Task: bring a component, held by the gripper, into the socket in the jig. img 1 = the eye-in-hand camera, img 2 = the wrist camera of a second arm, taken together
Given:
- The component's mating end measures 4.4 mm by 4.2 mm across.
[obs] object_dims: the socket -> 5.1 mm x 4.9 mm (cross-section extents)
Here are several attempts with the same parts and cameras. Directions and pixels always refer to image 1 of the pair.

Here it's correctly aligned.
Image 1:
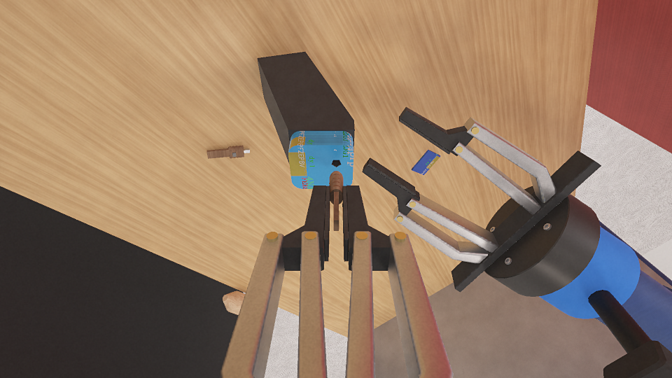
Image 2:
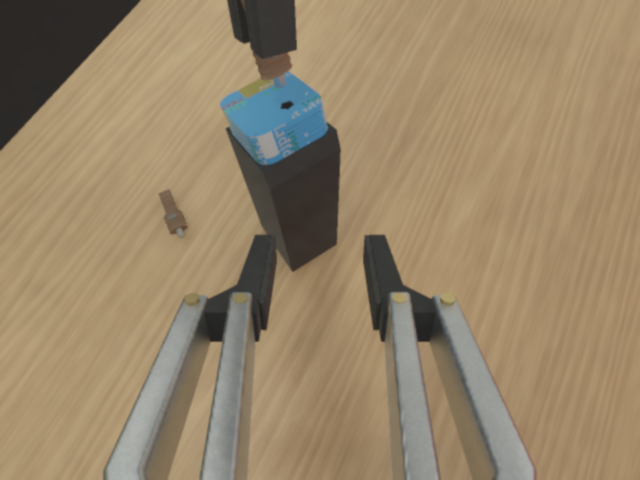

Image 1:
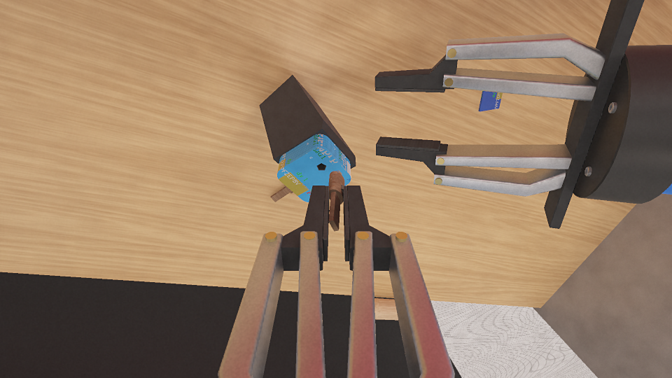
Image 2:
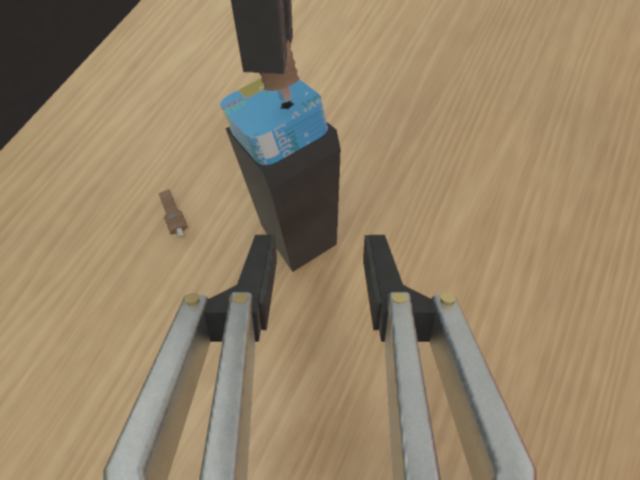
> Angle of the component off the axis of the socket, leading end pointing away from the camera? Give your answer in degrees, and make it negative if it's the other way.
-0.3
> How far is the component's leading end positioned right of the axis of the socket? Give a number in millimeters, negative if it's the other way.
9.0
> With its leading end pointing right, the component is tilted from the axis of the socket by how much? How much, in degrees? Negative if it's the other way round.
3.3
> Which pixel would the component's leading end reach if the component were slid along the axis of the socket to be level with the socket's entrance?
(337, 162)
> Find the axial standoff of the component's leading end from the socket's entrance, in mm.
8.7

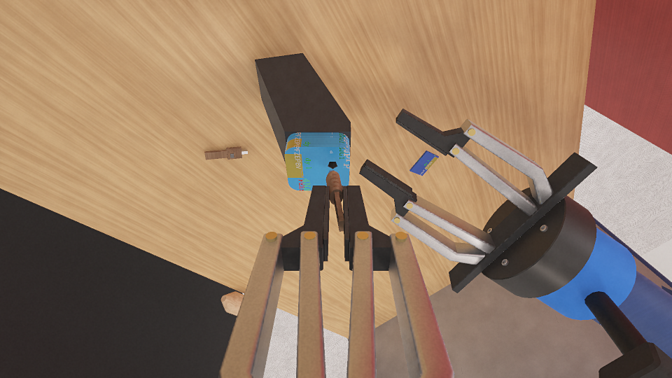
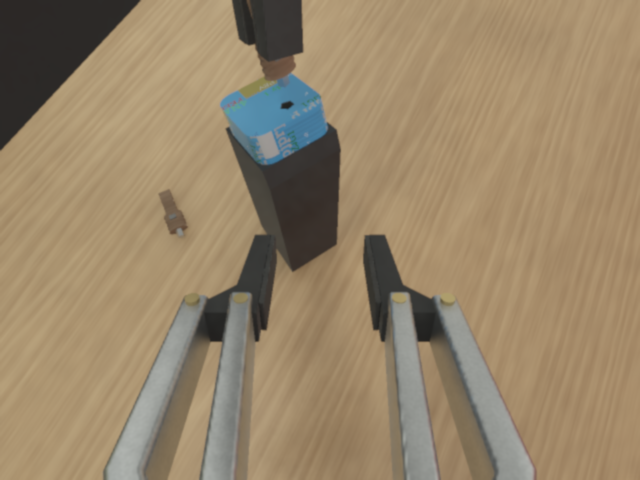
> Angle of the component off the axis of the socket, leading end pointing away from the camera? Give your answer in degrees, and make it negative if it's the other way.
-1.7
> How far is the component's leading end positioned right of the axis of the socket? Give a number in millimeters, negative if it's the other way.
-0.5
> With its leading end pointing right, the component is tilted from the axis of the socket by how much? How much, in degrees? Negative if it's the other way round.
-7.9
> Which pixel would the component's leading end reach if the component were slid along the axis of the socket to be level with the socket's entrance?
(331, 163)
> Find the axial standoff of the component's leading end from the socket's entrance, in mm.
8.2

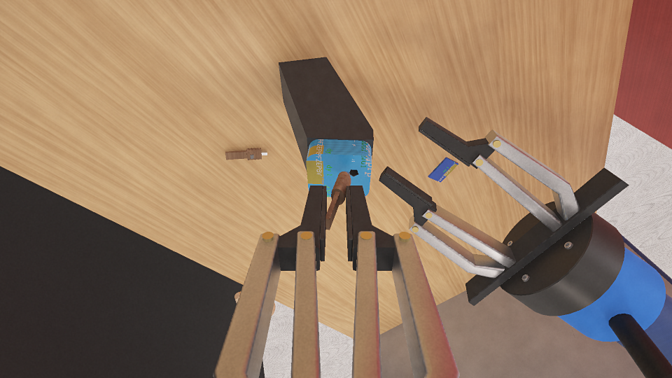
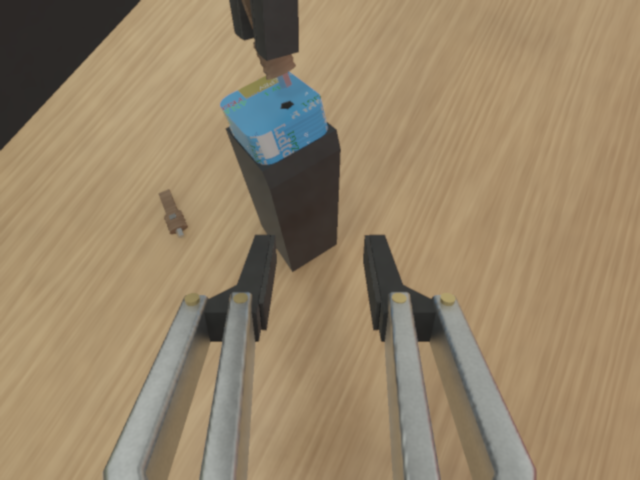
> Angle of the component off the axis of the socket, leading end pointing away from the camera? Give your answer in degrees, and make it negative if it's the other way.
0.2
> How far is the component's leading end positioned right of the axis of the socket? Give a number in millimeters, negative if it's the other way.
-3.8
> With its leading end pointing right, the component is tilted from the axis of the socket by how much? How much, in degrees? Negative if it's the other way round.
12.4
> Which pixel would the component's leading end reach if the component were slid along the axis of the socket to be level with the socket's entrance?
(347, 168)
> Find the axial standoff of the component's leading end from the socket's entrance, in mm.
4.9
